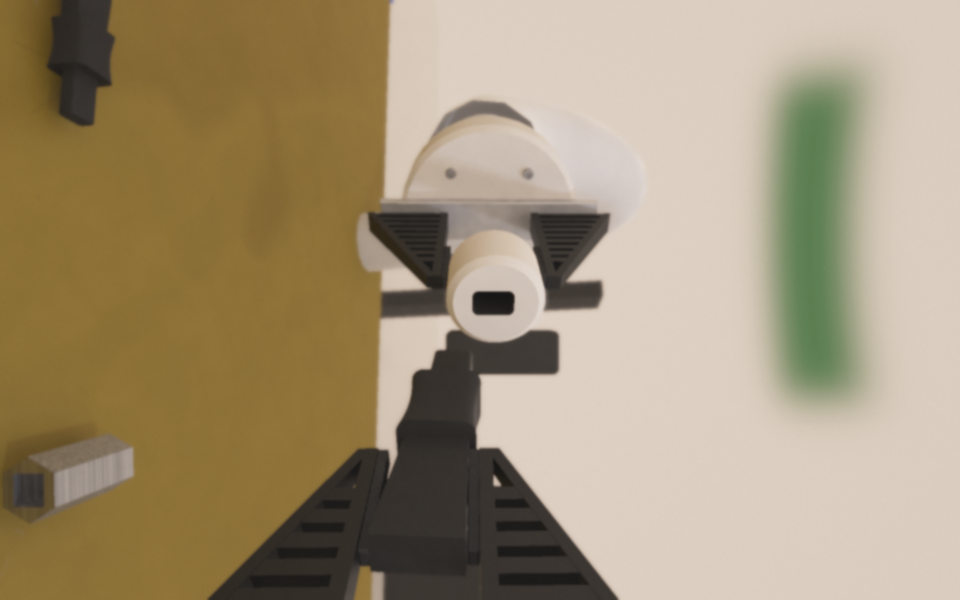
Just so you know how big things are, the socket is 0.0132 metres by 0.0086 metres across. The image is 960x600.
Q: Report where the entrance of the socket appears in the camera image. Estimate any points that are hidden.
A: (493, 303)
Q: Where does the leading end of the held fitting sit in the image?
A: (453, 359)
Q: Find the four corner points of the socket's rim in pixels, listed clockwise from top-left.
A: (472, 291), (514, 291), (513, 315), (472, 315)
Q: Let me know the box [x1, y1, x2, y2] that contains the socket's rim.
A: [472, 291, 514, 315]
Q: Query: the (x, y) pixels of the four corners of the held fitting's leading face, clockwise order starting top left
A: (435, 349), (471, 350), (471, 369), (436, 368)
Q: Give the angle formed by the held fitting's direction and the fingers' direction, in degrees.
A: 6
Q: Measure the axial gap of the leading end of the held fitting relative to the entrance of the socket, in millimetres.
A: 6
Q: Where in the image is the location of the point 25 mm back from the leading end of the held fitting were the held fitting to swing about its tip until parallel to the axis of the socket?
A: (450, 411)
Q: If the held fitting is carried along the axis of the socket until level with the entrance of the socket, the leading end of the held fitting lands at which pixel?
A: (454, 348)
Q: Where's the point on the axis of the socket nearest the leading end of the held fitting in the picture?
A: (494, 313)
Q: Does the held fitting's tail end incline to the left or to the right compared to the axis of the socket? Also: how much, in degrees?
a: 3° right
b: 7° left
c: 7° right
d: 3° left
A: d
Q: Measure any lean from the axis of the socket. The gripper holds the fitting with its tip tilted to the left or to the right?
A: The tip is tilted to the right.
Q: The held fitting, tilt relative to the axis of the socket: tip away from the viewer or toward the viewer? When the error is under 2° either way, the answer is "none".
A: away
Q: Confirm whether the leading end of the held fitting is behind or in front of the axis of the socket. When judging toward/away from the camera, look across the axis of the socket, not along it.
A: behind
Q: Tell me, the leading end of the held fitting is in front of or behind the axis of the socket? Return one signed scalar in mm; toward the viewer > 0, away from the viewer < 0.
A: -17
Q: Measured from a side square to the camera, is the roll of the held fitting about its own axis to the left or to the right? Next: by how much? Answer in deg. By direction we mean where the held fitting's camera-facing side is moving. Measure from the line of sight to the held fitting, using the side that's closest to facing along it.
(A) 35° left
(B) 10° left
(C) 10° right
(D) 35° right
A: B
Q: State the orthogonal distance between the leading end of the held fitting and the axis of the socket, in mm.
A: 21
